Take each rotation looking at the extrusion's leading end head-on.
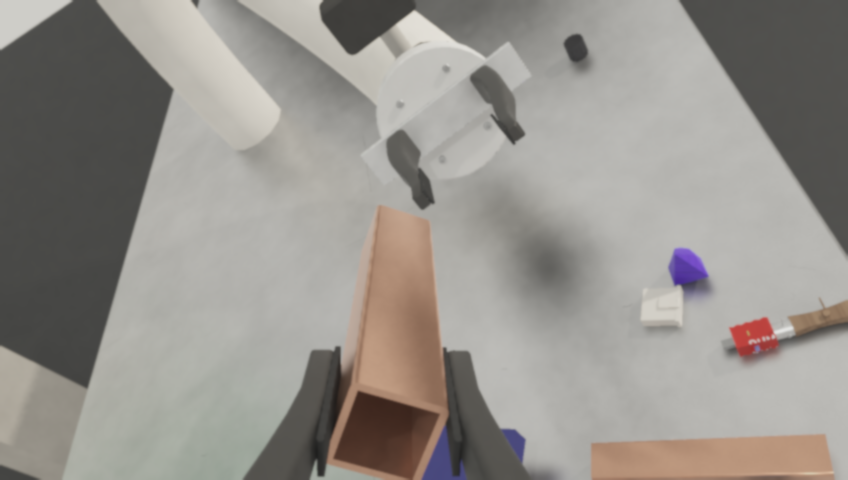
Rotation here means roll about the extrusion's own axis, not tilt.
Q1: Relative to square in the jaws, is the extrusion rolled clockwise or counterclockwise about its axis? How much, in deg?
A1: counterclockwise, 17.6°
